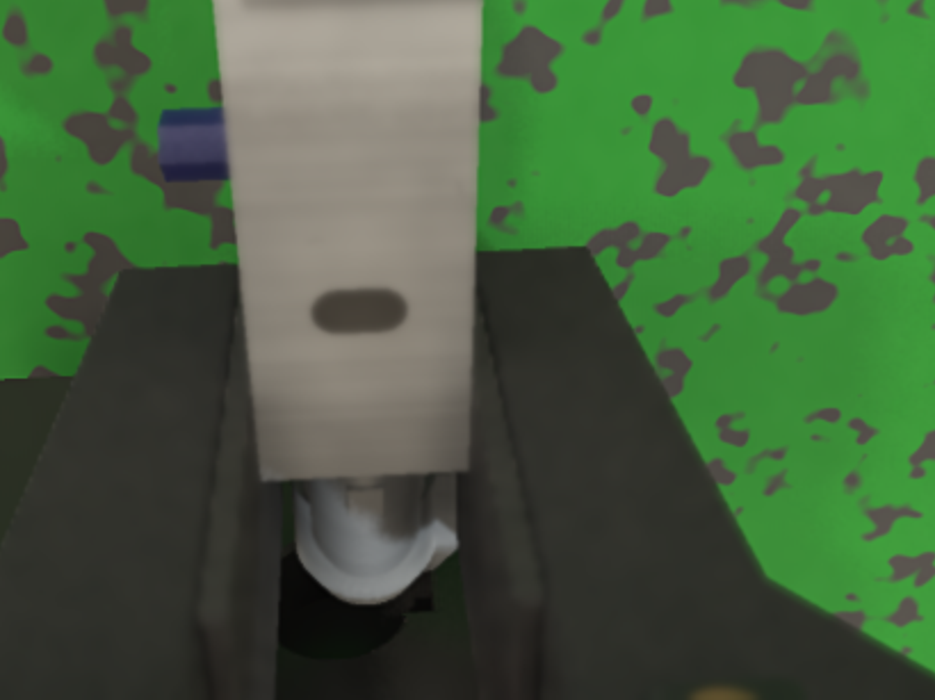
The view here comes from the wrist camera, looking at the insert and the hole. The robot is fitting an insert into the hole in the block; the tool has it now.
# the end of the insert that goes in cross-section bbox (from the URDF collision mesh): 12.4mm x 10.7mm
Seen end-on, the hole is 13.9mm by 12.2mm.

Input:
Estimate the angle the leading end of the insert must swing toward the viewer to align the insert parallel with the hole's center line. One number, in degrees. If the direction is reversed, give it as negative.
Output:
+3

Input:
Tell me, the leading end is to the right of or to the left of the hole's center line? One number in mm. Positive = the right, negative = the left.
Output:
+2.6

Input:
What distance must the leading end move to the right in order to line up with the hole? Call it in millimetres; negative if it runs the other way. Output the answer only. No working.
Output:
-2.6

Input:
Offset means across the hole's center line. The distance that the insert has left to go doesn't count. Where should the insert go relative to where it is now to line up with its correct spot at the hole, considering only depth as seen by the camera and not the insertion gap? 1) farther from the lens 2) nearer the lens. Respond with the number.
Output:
1

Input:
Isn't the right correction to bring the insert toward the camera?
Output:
No
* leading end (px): (367,563)
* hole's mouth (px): (335,590)
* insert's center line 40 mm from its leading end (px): (351,105)
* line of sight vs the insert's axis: 40°
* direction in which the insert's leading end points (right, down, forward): [0.01, 0.87, 0.50]
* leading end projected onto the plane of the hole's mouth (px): (369,607)
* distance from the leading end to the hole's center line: 3.2 mm
